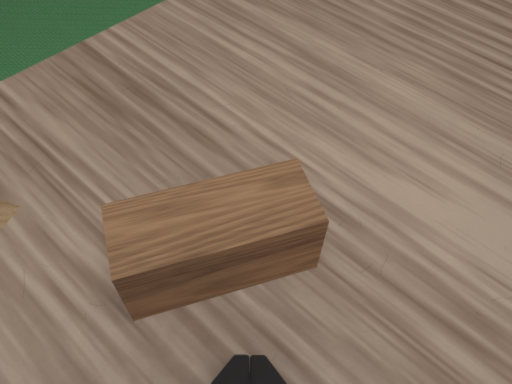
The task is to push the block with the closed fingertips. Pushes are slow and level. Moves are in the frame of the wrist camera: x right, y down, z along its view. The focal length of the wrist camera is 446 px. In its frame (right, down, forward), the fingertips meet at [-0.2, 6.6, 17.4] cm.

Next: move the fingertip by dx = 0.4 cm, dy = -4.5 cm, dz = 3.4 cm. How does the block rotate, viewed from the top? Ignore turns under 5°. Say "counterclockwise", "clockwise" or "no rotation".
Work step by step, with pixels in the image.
The push goes from [249, 360] to [259, 236].
In the image, it goes mostly up.
The center of mass is at [216, 238]. Projected to the push's height, it's at [218, 254].
The push's line passes right of the center of mass.
Pushing up, right of the center of mass, turns it counterclockwise.
Answer: counterclockwise
